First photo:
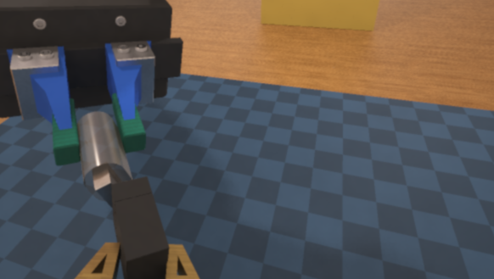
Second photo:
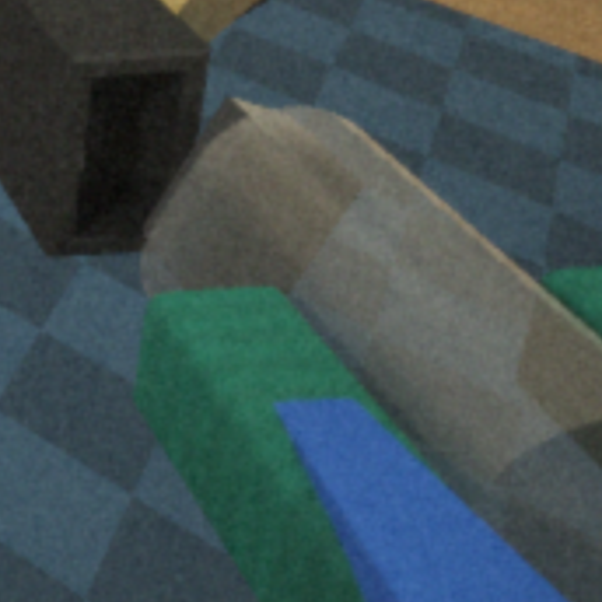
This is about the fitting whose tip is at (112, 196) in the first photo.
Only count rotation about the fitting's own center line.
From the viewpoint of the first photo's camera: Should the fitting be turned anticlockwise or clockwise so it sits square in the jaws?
clockwise
